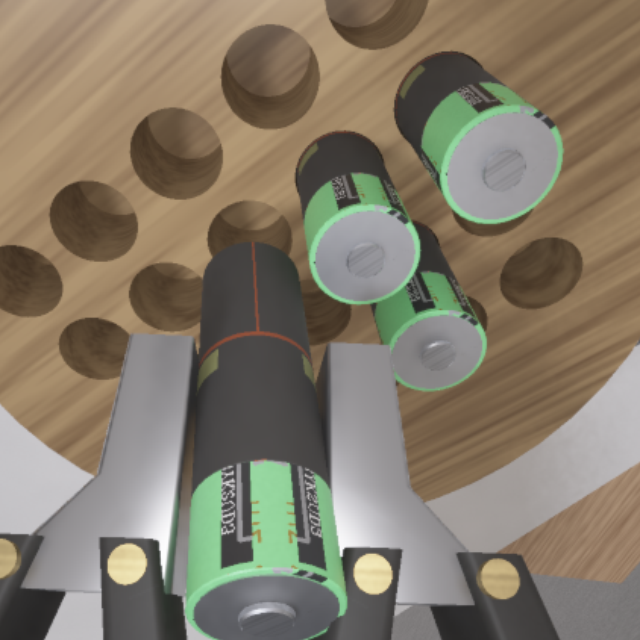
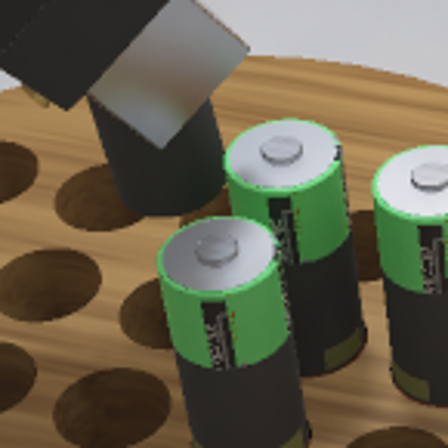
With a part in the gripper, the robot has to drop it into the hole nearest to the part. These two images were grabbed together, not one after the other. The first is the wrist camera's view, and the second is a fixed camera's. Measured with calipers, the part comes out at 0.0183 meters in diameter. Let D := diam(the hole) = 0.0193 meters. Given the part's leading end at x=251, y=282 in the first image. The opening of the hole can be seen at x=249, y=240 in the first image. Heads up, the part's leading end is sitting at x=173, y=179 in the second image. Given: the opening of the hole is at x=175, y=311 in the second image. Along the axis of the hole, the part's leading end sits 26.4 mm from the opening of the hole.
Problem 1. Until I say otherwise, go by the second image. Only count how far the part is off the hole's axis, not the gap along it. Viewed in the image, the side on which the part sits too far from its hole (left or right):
Right
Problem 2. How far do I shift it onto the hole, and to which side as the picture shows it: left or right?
4 mm to the left
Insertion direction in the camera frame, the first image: [-0.02, -0.58, 0.81]
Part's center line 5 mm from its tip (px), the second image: x=166, y=156
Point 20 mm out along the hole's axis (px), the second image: x=157, y=218
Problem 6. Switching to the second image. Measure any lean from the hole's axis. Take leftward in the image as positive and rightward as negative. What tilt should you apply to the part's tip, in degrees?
5°
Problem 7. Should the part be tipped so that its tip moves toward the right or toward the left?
Its tip should move toward the left.
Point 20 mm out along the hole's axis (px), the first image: x=249, y=284
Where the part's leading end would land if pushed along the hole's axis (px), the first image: x=251, y=224
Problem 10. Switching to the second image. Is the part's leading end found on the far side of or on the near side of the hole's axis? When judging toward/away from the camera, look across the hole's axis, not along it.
Far side
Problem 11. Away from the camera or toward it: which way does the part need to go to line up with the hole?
toward
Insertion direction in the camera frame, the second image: [0.06, 0.69, 0.73]
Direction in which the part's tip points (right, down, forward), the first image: [-0.05, -0.66, 0.75]
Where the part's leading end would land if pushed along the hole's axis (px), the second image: x=197, y=303
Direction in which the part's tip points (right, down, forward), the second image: [0.12, 0.62, 0.77]
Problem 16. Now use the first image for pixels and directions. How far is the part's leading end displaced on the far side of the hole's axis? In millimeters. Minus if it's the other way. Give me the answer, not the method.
-4
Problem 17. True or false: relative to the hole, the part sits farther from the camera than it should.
False
